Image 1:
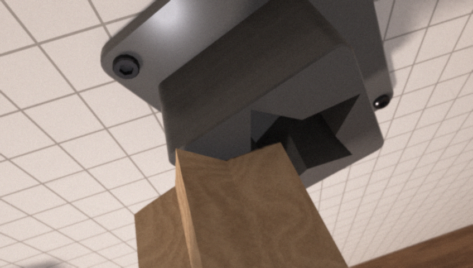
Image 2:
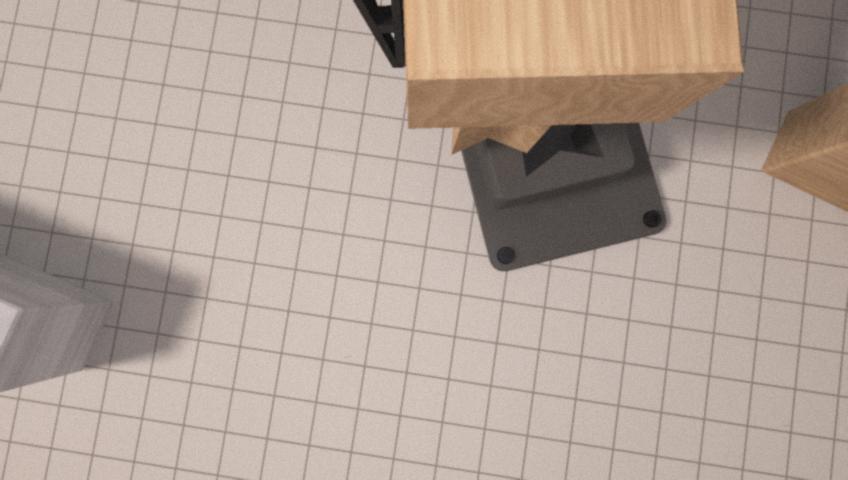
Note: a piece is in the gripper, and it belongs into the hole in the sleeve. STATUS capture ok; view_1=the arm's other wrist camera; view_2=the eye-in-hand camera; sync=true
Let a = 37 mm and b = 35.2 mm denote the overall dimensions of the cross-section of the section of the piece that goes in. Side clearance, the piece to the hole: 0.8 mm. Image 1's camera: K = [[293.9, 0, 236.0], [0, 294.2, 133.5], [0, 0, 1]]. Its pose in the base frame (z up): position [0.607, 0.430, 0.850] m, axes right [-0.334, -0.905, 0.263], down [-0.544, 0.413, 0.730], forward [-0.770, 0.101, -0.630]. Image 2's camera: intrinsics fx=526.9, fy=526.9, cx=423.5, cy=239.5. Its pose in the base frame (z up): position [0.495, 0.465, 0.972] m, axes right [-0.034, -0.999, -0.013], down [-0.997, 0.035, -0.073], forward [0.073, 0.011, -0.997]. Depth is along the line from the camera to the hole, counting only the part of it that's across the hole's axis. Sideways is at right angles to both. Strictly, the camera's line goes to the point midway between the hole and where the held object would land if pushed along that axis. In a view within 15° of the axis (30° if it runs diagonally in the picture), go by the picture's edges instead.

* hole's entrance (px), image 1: [291, 152]
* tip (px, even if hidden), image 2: [485, 104]
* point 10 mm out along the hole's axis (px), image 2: [558, 104]
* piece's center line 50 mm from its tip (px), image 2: [520, 24]
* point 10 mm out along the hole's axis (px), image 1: [308, 186]

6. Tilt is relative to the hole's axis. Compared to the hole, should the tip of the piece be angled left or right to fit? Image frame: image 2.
Right.

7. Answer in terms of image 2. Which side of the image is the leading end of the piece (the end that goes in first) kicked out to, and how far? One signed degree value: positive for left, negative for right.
2°
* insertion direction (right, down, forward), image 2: [0.01, 0.07, 1.00]
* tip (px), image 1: [215, 186]

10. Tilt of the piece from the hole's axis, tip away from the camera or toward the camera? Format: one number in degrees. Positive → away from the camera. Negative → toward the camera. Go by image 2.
-2

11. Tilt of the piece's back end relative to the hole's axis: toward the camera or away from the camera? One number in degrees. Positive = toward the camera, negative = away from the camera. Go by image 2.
-2
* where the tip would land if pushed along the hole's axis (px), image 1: [213, 179]

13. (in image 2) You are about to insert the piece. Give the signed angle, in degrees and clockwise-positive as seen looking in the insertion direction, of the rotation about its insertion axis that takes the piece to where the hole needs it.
-12°

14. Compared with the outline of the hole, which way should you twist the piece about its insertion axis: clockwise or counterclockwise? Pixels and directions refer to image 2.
Twist it counterclockwise.
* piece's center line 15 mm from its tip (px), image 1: [233, 244]
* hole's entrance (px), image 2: [550, 114]
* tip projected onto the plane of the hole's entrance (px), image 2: [485, 106]

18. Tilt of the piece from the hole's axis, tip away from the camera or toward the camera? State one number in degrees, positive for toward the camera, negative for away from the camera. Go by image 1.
-1
